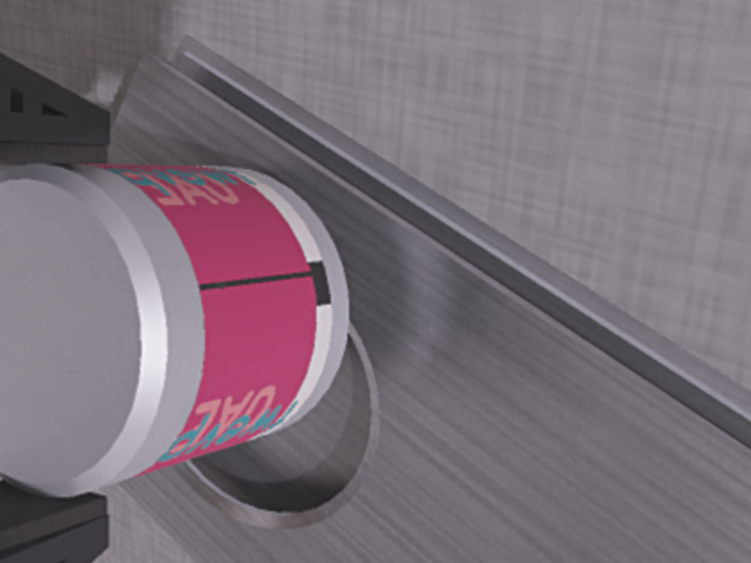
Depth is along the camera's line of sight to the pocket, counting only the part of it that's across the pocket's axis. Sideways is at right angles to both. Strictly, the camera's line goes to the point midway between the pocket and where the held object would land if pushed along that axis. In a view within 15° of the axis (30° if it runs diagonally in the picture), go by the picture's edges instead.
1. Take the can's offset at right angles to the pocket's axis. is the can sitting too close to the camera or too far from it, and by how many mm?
too close to the camera, 11.1 mm

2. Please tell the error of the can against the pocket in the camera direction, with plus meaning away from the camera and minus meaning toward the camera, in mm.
-11.1 mm

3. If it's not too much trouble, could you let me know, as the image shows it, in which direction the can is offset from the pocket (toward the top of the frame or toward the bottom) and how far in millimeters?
Toward the top of the frame, 14.5 mm

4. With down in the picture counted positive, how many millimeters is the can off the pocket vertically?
-14.5 mm

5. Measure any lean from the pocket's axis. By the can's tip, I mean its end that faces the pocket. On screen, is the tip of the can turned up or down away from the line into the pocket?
down

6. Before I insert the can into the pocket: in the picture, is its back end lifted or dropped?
Lifted
